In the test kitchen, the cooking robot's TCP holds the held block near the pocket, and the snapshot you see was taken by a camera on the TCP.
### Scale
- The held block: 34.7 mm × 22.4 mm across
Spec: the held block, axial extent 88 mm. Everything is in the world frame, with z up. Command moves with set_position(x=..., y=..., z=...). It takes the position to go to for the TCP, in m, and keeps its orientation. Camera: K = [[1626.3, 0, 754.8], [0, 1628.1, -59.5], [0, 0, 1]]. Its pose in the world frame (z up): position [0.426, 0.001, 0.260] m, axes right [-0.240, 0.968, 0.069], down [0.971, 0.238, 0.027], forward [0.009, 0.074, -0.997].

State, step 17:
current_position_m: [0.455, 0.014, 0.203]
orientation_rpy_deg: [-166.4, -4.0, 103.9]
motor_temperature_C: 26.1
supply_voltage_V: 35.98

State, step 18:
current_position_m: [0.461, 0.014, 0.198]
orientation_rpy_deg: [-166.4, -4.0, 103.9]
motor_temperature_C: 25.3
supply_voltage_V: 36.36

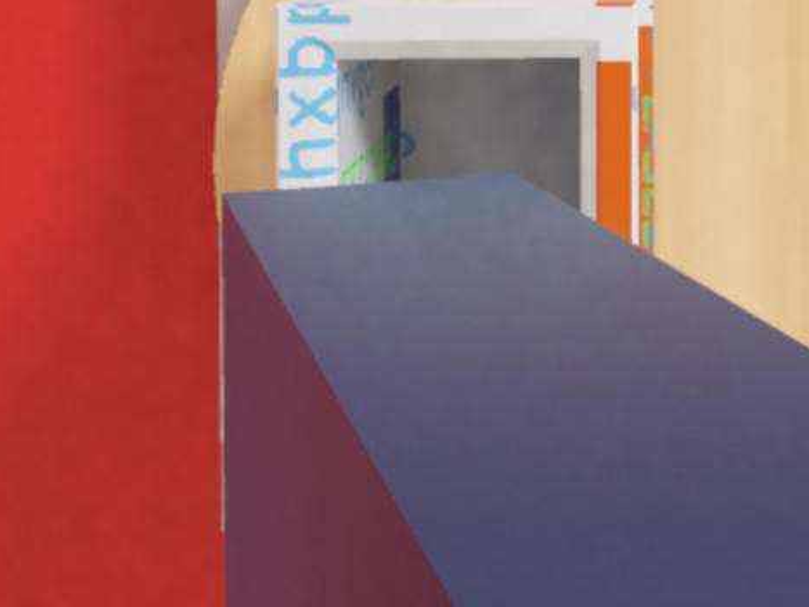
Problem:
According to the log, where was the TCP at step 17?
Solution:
[0.455, 0.014, 0.203]

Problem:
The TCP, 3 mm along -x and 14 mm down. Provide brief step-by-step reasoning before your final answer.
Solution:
Now at [0.461, 0.014, 0.198]
Move by [-0.003, 0.000, -0.014]
x: 0.461 - 0.003 = 0.458
y: 0.014 + 0.000 = 0.014
z: 0.198 - 0.014 = 0.184
Final answer: set_position(x=0.458, y=0.014, z=0.184)

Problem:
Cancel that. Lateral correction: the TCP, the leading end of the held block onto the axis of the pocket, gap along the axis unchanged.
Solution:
set_position(x=0.456, y=0.015, z=0.198)
